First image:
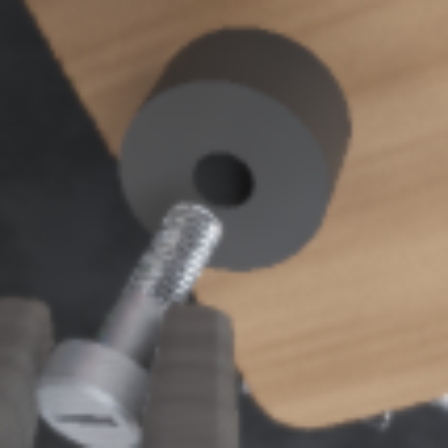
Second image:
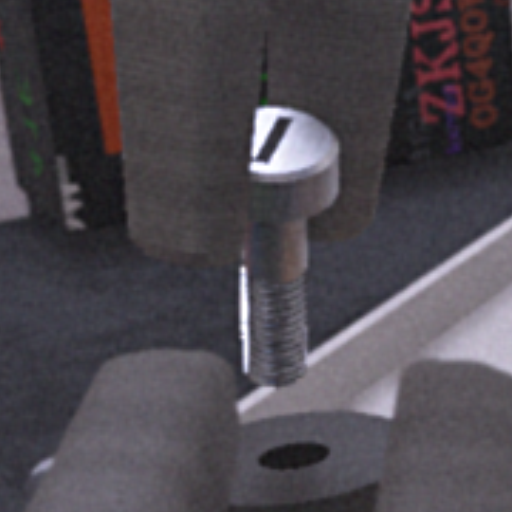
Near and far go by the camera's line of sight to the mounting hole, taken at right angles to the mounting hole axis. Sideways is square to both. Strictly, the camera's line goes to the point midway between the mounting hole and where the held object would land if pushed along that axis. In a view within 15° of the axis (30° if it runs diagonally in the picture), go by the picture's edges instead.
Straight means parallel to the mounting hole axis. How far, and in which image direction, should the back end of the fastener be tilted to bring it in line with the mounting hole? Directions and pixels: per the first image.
3° to the right
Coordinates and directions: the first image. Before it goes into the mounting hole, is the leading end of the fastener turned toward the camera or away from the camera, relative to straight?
toward
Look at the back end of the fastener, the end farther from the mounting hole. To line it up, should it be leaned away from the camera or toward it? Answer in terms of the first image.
Toward it
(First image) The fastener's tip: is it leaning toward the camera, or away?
toward
